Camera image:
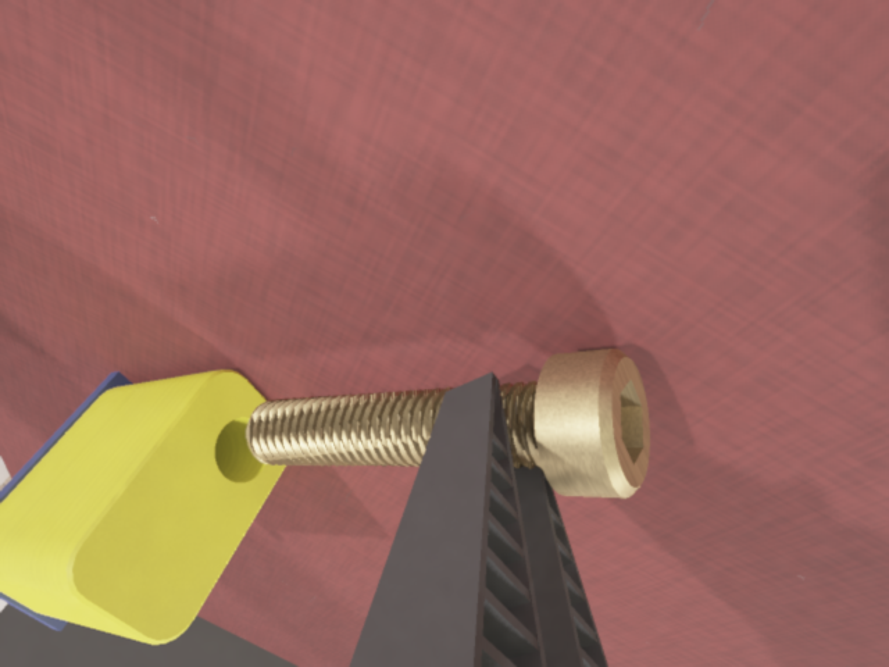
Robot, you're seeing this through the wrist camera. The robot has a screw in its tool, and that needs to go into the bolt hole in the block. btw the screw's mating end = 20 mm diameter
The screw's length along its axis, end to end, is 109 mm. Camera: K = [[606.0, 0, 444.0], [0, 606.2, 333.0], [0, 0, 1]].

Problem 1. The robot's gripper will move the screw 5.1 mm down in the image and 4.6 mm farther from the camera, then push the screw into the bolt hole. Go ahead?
Not yet. Tilt the screw's tail end 2.2° closer to the camera, pivoting on its tip. Then make that move, and slide it straight in.
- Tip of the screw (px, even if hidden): [271, 431]
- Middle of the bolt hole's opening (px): [242, 450]
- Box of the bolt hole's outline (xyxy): [214, 417, 268, 483]
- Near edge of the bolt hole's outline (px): [214, 452]
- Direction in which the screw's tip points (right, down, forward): [-0.84, 0.11, 0.53]
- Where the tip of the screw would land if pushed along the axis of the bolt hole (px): [230, 434]
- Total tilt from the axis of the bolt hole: 2.6°
